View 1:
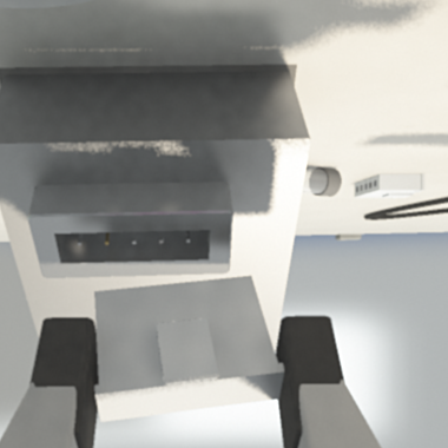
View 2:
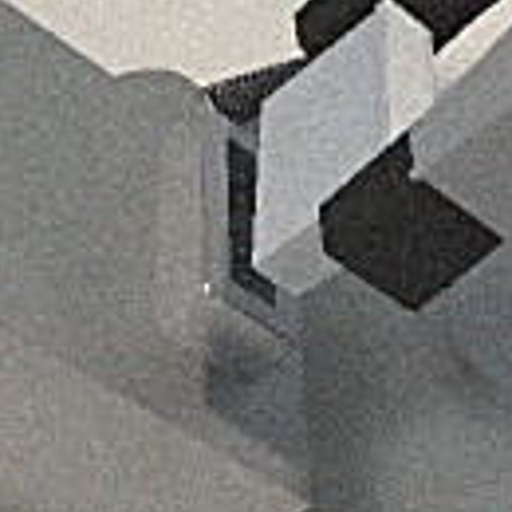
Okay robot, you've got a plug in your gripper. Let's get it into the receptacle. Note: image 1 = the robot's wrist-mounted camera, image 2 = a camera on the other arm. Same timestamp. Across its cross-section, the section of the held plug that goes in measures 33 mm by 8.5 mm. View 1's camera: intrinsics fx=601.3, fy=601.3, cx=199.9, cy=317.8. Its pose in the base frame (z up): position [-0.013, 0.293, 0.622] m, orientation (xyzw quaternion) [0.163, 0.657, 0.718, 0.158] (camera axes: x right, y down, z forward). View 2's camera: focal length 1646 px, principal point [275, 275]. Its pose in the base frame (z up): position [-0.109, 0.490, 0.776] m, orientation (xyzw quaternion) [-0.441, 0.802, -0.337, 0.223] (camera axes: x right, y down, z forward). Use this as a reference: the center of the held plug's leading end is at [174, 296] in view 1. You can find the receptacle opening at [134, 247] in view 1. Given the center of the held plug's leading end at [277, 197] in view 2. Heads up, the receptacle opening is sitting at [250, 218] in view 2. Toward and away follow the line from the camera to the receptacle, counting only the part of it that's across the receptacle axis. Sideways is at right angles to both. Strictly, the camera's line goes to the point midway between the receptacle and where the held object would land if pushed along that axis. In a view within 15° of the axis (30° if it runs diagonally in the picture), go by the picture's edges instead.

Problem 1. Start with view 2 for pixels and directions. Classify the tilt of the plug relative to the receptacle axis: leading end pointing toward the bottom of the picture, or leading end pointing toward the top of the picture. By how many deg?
Up, 3°

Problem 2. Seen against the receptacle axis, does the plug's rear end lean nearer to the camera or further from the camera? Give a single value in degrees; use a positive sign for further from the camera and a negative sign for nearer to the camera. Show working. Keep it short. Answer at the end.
If it were straight, the plug would be seen about 63° from end-on
It's seen about 58° from end-on
Its rear end leans 63 - 58 = 5° nearer to the camera, so its leading end points further from the camera
Answer: -5

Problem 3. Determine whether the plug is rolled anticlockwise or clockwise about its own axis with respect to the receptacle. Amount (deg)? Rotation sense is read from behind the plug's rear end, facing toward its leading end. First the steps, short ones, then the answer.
Across its leading end, its midline runs from [255, 182] to [299, 212]
Matched to the receptacle, that would run from [255, 182] to [299, 212]
So it's rolled about 0°
Answer: 0°

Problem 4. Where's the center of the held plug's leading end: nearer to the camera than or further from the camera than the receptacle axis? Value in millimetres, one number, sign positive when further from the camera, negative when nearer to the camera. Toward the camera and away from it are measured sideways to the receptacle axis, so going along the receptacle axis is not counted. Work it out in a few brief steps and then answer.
View 2: leading end at [277, 197], receptacle at [250, 218]
View 1: leading end at [174, 296], receptacle at [134, 247]
Let g be the gap along the axis, d the offset away from view 2's camera, and s the offset downward in view 2
s ≈ 0.2 mm
In view 2 it looks 4.9 mm out along the axis: 0.88 g + 0.47 d = 4.9
In view 1 it looks 8.9 mm across the axis (right is positive): -0.91 d + 0.42 s = 8.9
Solving: g = 10.7 mm, d = -9.7 mm
Answer: -9.7

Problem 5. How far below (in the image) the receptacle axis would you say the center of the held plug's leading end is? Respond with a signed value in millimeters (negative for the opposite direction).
0.2

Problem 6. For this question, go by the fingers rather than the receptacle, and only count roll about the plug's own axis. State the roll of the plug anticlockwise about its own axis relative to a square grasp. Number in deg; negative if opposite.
0
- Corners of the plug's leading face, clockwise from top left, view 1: [94, 290], [251, 274], [248, 301], [98, 317]
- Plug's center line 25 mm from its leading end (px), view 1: [191, 392]
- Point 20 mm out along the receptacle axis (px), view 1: [131, 315]
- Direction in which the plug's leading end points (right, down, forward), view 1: [-0.15, -0.74, 0.65]
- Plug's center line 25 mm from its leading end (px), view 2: [406, 100]
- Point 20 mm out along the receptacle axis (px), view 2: [344, 138]
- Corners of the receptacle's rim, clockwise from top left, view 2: [226, 135], [268, 164], [276, 309], [230, 279]
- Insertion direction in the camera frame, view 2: [-0.68, 0.56, 0.48]
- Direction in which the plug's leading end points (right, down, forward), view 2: [-0.68, 0.49, 0.55]
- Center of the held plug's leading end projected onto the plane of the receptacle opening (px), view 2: [227, 240]
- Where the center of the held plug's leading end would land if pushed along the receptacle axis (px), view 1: [173, 262]
